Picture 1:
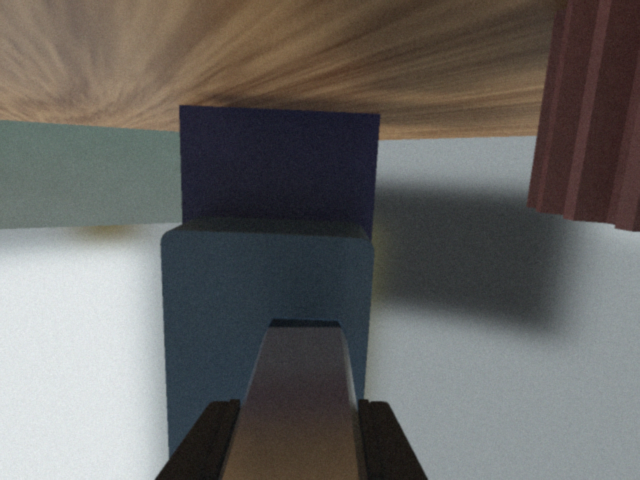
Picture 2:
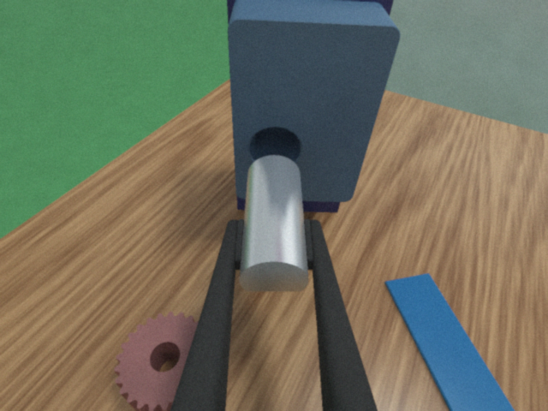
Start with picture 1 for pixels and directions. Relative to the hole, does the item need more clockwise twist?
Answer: Yes.
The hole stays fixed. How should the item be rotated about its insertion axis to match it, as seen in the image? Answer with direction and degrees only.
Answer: clockwise 2 degrees
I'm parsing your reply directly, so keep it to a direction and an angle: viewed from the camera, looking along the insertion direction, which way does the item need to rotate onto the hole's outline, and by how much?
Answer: clockwise 2°
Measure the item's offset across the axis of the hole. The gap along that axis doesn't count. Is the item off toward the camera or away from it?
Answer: toward
